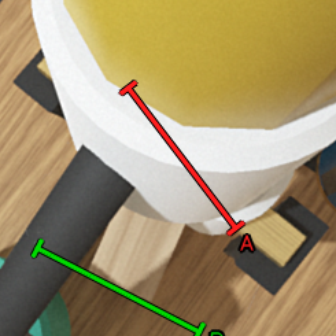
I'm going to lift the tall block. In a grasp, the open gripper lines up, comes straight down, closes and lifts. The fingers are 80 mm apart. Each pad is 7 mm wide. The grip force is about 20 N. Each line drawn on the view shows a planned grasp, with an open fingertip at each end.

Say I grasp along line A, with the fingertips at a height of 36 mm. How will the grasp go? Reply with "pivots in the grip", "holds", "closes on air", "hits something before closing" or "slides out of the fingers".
slides out of the fingers
